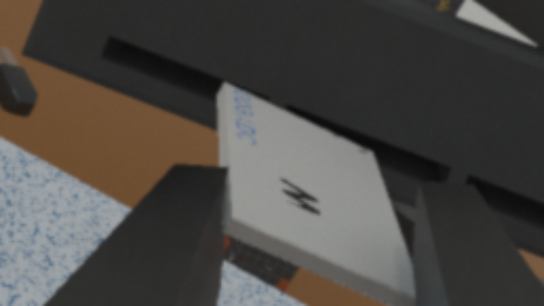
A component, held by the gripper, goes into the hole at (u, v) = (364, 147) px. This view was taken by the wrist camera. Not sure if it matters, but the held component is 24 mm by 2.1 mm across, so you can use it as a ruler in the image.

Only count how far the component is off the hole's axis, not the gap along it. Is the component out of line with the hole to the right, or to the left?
left
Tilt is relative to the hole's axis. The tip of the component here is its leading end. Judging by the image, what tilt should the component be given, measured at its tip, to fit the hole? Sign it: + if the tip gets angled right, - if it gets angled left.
10°
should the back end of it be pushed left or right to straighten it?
left
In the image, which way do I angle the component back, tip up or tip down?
Tip down
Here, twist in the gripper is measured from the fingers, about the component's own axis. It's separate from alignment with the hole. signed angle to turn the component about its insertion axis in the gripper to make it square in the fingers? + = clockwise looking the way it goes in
-26°
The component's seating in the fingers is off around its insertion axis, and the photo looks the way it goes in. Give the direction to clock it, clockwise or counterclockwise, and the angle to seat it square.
counterclockwise, 26°
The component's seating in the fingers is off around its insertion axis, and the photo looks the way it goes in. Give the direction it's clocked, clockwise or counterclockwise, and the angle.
clockwise, 26°
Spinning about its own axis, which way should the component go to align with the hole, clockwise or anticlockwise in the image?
It should go anticlockwise.
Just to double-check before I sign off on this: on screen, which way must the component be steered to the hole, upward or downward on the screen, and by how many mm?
Downward, 4.0 mm
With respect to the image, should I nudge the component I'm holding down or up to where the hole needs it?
down
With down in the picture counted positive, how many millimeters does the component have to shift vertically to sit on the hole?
4.0 mm
